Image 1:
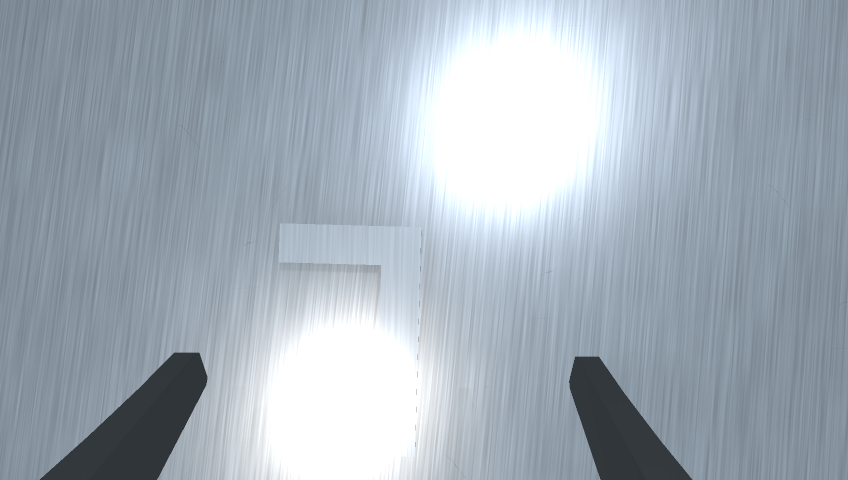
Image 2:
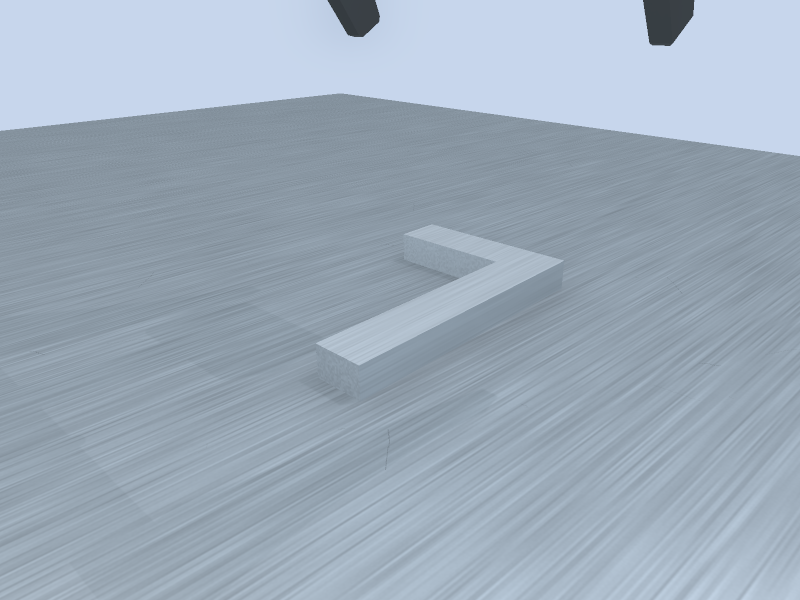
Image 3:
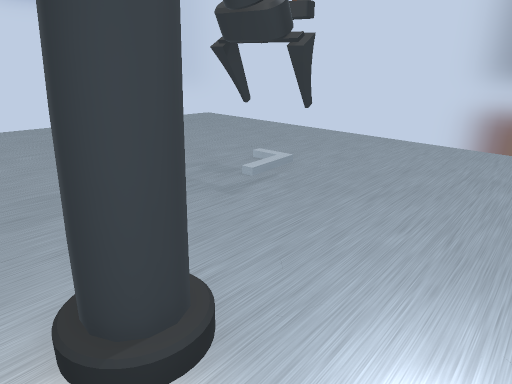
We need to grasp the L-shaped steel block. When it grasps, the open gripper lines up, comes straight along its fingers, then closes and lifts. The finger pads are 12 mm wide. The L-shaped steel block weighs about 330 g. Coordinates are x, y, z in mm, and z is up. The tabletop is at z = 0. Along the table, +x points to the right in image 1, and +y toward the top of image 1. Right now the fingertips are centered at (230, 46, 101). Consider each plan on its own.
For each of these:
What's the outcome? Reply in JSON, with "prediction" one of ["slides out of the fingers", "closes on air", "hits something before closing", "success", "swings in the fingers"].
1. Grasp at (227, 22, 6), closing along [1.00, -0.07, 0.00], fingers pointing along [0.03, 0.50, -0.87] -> {"prediction": "success"}
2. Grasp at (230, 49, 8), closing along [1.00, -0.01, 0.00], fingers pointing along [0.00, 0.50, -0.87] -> {"prediction": "success"}
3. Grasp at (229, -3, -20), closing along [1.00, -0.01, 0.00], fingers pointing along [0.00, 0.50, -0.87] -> {"prediction": "hits something before closing"}
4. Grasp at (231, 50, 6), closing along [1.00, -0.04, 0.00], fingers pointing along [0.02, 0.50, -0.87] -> {"prediction": "success"}
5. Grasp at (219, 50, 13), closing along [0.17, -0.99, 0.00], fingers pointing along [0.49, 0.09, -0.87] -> {"prediction": "hits something before closing"}
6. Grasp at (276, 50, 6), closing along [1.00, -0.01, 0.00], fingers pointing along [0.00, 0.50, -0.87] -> {"prediction": "hits something before closing"}
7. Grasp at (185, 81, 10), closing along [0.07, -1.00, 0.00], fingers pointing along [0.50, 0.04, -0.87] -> {"prediction": "success"}
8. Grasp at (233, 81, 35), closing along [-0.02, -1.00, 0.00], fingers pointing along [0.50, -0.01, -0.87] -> {"prediction": "closes on air"}
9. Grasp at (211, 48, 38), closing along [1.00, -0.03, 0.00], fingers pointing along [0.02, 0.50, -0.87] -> {"prediction": "closes on air"}
